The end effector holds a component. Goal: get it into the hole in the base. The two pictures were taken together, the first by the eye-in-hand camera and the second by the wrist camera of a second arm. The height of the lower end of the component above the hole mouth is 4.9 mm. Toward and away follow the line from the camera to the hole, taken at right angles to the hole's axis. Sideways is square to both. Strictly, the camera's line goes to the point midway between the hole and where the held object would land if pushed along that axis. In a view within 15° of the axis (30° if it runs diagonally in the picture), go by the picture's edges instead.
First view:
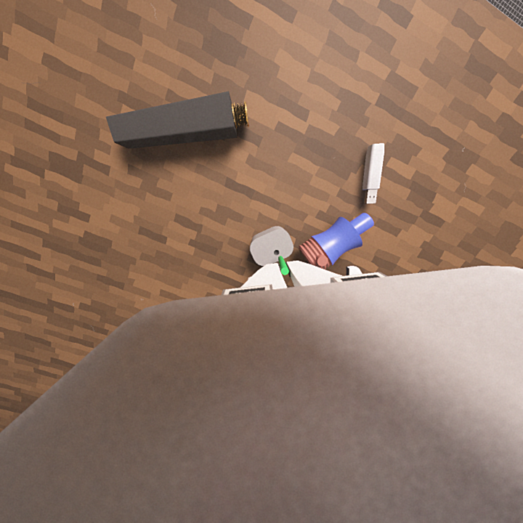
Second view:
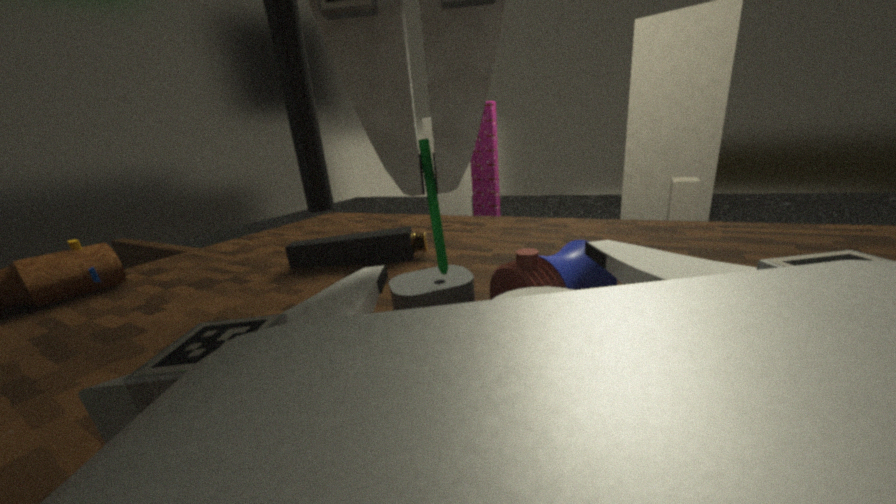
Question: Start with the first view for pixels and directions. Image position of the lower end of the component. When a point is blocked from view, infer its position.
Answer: (280, 257)
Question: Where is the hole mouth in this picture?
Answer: (276, 252)
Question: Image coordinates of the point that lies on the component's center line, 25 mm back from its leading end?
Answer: (282, 262)
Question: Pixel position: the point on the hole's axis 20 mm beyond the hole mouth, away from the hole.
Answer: (279, 259)
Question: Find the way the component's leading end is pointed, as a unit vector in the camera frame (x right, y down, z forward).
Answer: [0.06, -0.16, 0.99]
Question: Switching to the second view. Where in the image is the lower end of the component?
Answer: (444, 274)
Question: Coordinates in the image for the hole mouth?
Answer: (439, 281)
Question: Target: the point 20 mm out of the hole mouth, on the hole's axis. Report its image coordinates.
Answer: (435, 237)
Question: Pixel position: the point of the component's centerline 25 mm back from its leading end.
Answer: (435, 214)
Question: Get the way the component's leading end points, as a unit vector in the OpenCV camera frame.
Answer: [0.15, 0.98, 0.16]
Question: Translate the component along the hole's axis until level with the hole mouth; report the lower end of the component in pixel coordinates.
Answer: (445, 284)
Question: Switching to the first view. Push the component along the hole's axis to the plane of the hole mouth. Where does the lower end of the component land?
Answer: (279, 256)
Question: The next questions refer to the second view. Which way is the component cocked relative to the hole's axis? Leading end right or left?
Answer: Right
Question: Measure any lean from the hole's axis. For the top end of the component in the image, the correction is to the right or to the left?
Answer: right
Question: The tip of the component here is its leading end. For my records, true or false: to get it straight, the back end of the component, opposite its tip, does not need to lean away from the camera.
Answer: True
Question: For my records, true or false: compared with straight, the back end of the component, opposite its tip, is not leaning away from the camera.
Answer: False
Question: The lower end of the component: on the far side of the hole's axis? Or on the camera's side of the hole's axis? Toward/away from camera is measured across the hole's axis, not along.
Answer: Camera's side
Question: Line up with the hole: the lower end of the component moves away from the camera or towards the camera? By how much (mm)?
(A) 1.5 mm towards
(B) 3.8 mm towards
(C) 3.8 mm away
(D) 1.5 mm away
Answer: C
